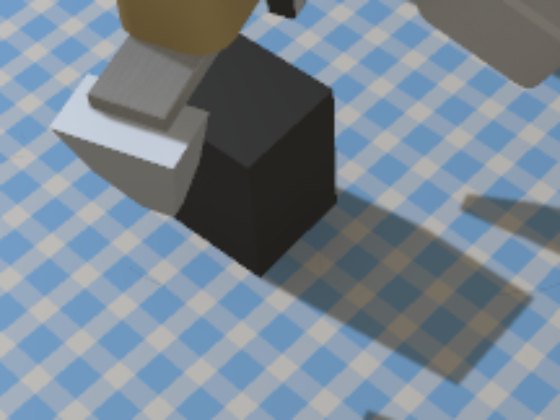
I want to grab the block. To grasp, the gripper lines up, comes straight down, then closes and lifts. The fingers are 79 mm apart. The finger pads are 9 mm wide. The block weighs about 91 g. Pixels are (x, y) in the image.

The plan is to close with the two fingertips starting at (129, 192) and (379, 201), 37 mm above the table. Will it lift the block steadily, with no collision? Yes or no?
No
